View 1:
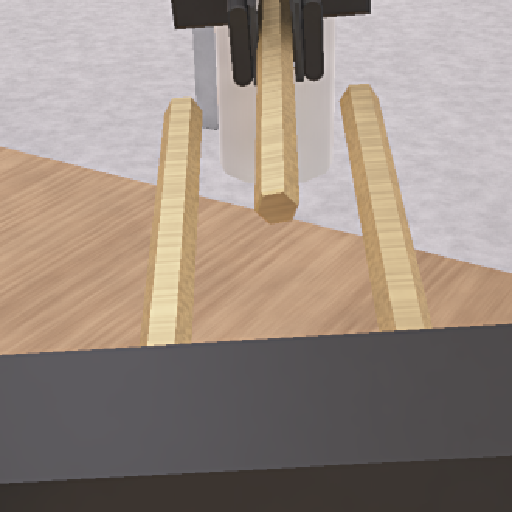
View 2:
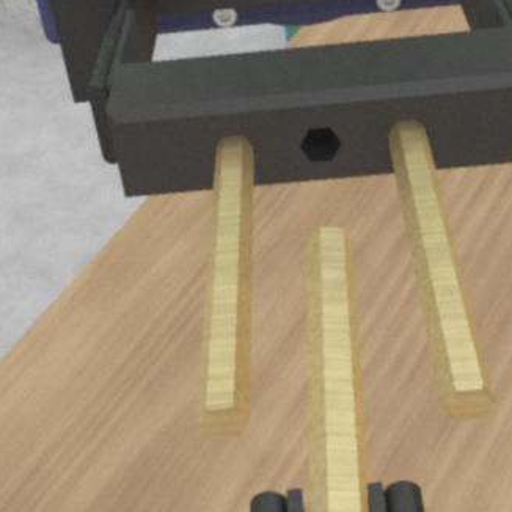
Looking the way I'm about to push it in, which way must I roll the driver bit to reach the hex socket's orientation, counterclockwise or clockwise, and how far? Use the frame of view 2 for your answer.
Counterclockwise, 9°.
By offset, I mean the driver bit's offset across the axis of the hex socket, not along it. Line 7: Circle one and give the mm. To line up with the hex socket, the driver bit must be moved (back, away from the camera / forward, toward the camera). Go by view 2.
Back, away from the camera, 1.7 mm
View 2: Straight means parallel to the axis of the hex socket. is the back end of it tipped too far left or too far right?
left
